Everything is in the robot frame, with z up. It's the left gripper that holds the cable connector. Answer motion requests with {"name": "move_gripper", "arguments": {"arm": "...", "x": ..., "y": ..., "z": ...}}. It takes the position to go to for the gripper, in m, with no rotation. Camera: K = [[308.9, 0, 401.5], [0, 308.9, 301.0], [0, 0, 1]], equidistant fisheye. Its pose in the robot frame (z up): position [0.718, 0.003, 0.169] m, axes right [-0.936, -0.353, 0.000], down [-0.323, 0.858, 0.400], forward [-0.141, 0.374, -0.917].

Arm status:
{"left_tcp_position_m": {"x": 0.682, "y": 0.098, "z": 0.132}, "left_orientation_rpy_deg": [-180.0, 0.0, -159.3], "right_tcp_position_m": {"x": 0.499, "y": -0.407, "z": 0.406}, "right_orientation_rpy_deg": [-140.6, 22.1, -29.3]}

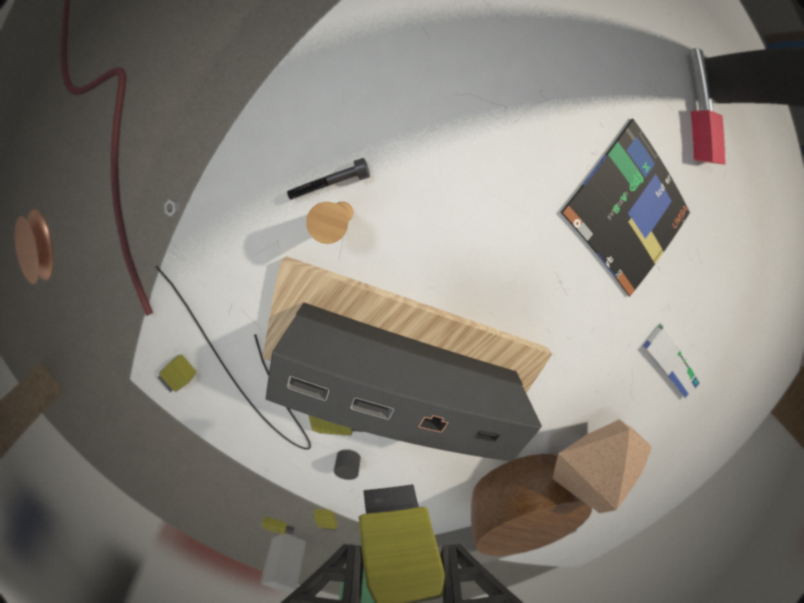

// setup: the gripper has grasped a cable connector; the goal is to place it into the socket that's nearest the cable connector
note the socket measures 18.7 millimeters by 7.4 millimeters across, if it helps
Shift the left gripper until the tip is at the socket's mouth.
{"name": "move_gripper", "arguments": {"arm": "left", "x": 0.691, "y": 0.101, "z": 0.087}}

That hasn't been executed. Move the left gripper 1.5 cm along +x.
{"name": "move_gripper", "arguments": {"arm": "left", "x": 0.697, "y": 0.098, "z": 0.132}}
